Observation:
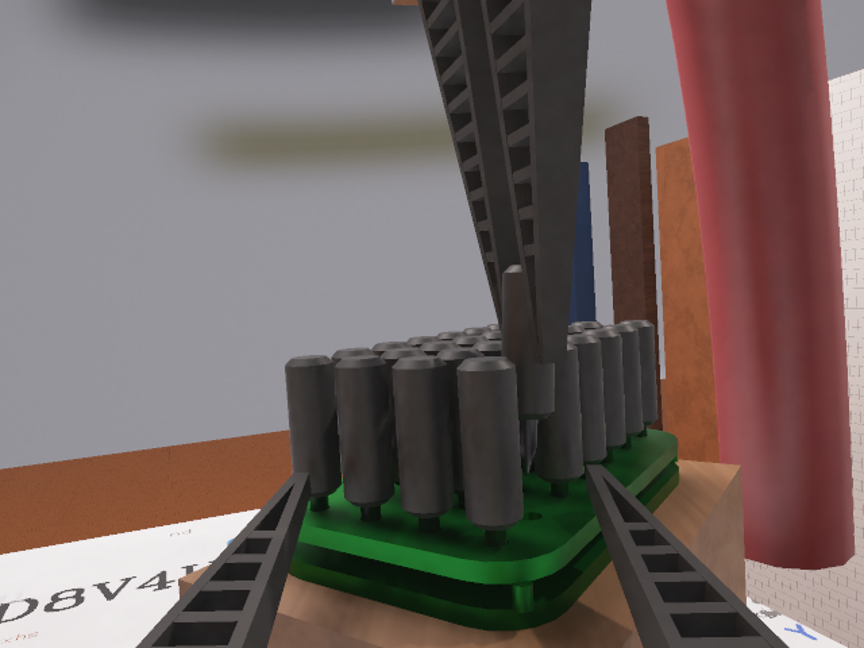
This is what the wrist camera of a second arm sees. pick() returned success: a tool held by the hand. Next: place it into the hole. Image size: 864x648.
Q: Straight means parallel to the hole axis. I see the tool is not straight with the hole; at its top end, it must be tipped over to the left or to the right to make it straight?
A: It must be tipped to the left.
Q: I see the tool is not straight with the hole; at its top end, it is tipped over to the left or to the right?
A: It is tipped to the right.
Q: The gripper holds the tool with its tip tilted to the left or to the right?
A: The tip is tilted to the left.
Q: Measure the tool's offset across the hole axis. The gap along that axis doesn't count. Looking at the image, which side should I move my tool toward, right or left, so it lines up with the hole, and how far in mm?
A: Right, 1 mm
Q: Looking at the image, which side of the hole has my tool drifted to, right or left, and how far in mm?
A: Left, 1 mm
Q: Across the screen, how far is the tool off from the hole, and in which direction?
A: 1 mm to the left
